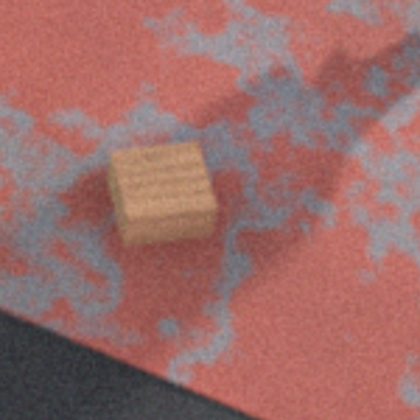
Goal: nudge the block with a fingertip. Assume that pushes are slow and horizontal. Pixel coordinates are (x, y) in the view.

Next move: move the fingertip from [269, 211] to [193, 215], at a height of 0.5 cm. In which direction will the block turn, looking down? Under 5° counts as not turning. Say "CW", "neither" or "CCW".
CW
